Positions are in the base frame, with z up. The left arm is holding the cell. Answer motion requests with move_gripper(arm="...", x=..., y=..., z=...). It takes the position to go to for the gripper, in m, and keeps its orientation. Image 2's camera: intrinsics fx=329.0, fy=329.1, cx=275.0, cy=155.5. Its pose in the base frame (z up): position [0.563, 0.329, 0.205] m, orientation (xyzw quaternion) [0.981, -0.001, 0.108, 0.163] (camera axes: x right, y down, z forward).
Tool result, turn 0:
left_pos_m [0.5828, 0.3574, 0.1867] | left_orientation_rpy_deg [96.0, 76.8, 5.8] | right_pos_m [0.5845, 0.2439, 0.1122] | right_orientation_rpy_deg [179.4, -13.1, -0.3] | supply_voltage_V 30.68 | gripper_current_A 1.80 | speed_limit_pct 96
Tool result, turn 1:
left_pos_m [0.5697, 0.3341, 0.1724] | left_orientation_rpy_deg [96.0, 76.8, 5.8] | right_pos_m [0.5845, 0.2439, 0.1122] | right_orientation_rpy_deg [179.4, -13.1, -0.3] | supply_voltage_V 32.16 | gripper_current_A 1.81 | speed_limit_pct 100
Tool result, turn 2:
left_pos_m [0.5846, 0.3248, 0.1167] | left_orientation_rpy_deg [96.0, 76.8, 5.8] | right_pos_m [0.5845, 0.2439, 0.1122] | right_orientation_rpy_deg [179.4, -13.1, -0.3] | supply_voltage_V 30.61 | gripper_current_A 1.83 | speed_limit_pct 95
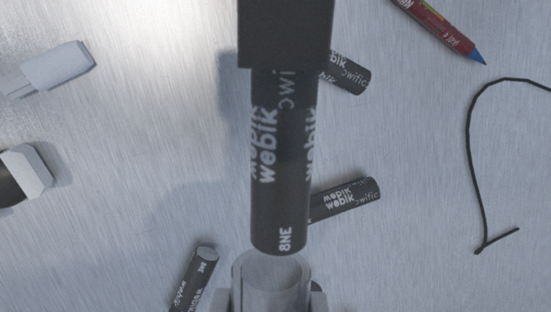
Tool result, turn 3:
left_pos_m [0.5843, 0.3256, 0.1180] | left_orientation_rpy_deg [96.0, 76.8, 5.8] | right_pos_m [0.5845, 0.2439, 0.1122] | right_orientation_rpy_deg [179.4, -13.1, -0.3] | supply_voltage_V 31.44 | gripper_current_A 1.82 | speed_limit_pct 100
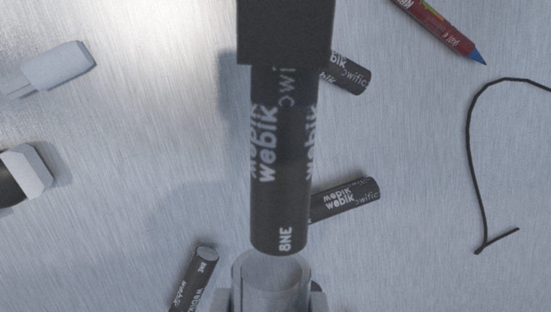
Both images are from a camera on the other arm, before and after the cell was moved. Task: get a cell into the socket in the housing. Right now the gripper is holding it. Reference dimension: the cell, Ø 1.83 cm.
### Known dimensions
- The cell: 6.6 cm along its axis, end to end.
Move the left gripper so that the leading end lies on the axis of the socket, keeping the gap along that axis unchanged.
move_gripper(arm="left", x=0.5824, y=0.3256, z=0.1176)

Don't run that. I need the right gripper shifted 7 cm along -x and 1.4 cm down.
move_gripper(arm="right", x=0.5145, y=0.2439, z=0.0982)
